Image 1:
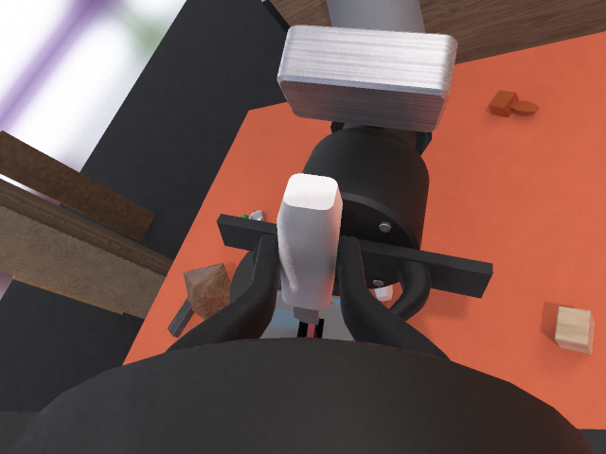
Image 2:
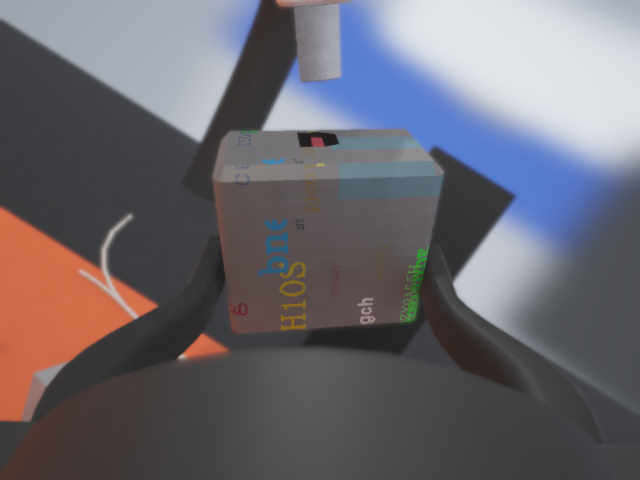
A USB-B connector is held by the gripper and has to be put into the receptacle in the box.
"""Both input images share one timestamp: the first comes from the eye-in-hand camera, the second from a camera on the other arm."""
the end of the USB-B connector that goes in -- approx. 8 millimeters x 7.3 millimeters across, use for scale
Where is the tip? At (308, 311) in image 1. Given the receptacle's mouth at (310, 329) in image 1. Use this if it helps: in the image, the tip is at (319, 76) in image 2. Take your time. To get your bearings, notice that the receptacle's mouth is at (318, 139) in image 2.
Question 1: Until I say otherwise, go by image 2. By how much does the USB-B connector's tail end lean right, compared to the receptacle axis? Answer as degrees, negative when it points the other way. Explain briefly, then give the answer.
Tip at (319, 76)
10 mm back along its center line: (316, 15)
If it were straight, that would be at (320, 15)
The difference has a component of 4.5 px left
At about 5.84 px/mm, that's 4.5 / 5.84 = 0.8 mm
Its tail end leans asin(0.8 / 10) = 5° that way, so its tip points right
Answer: -5

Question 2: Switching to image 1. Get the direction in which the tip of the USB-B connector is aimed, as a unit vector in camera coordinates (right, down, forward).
[-0.01, 0.67, 0.74]

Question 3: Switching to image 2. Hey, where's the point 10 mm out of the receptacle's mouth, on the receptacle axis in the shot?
(319, 87)

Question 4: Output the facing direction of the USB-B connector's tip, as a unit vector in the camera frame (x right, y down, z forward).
[0.05, 0.84, 0.54]

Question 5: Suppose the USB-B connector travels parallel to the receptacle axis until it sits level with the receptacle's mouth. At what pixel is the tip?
(318, 139)

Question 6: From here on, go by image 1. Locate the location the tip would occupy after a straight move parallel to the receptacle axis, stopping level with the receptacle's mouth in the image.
(310, 329)
